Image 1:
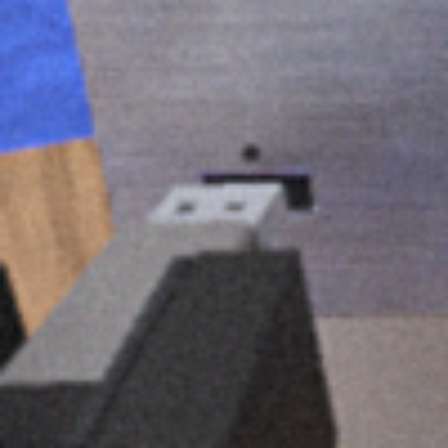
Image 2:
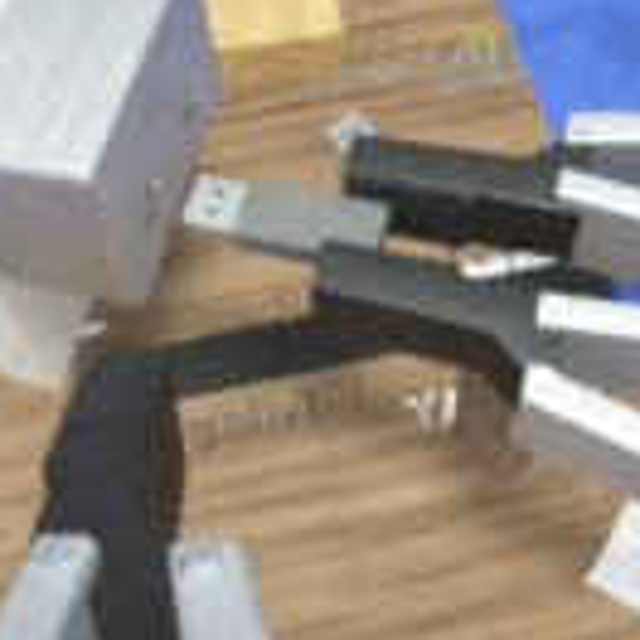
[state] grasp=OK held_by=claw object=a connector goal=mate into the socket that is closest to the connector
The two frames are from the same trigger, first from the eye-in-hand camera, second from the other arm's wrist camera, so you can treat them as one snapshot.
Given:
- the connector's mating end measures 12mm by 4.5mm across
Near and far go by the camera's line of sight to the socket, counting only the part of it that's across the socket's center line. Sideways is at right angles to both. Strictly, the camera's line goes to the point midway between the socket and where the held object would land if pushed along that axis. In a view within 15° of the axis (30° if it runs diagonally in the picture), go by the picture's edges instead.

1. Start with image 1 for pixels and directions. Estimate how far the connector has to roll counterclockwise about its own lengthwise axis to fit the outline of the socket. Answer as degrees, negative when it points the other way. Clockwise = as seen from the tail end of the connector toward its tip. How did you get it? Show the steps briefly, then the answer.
Across its tip, its midline runs from (177, 204) to (286, 201)
Matched to the socket, that would run from (177, 202) to (287, 203)
So it's rolled about 2° counterclockwise
Answer: -2
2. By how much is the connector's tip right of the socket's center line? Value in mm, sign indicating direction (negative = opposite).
-2.0
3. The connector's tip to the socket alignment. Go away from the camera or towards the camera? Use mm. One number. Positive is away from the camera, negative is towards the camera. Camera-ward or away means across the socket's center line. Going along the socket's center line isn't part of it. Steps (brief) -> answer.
Image 1: tip at (232, 202), socket at (258, 193)
Image 2: tip at (191, 202), socket at (152, 205)
Let g be the gap along the axis, d the offset away from image 1's camera, and s the offset to the right in image 1
s ≈ -2.0 mm
In image 1 it looks 2.2 mm out along the axis: 0.51 g + 0.86 d + 0.01 s = 2.2
In image 2 it looks 8.1 mm out along the axis: 0.94 g + 0.13 d + 0.3 s = 8.1
Solving: g = 9.7 mm, d = -3.2 mm
Answer: 3.2
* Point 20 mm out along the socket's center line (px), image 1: (208, 280)
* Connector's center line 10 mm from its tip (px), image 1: (200, 246)
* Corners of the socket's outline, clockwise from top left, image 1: (201, 175), (309, 174), (315, 212), (208, 213)
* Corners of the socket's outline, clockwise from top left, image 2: (159, 176), (163, 189), (146, 234), (141, 222)
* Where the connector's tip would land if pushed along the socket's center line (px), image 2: (149, 195)
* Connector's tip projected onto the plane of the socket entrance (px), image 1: (255, 164)
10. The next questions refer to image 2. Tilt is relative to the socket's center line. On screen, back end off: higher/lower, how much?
Lower, 2°
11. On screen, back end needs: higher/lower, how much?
Higher, 2°
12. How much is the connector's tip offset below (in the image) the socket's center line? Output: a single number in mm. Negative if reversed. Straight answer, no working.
-2.1
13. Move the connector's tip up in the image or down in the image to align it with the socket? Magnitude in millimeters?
Down, 2.1 mm
